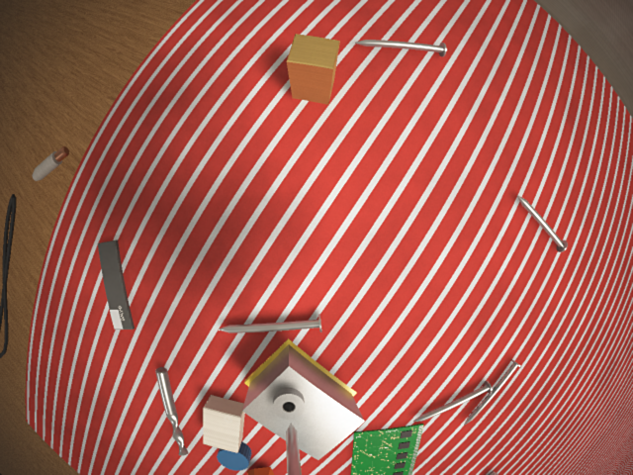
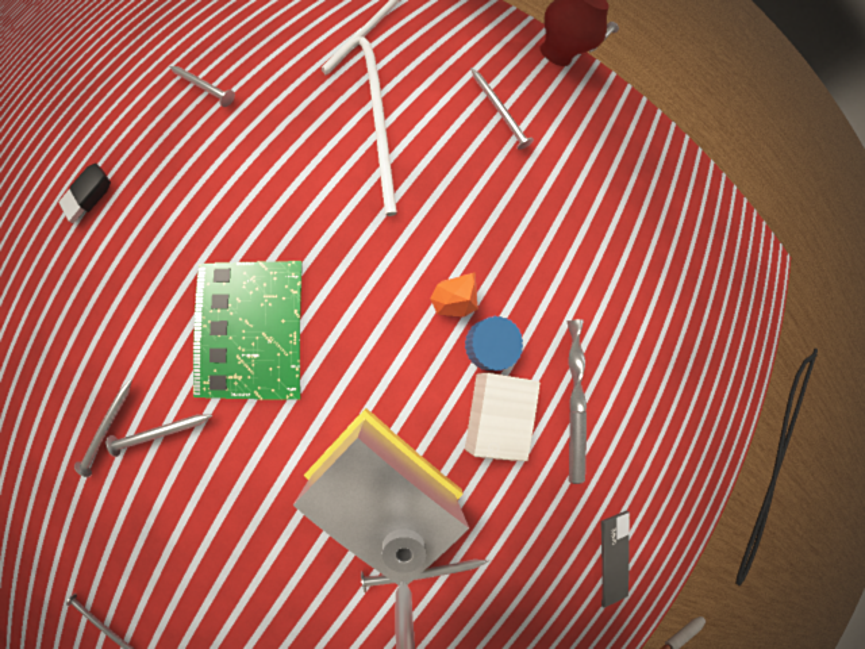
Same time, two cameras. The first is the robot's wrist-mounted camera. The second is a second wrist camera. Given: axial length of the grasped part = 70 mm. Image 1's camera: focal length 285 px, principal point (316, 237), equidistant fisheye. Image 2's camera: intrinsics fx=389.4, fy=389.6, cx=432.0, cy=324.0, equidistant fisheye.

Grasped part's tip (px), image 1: (291, 423)
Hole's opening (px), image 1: (288, 407)
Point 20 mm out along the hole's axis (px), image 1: (289, 426)
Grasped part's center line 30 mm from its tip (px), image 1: (293, 460)
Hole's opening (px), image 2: (404, 555)
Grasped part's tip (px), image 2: (403, 580)
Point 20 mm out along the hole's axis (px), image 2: (405, 582)
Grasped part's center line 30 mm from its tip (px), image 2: (404, 633)
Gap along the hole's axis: 17.9 mm
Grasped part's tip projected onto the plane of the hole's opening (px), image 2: (401, 556)
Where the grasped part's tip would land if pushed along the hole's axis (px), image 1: (290, 406)

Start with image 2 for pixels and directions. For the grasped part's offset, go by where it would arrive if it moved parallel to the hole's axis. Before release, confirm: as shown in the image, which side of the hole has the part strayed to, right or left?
Left
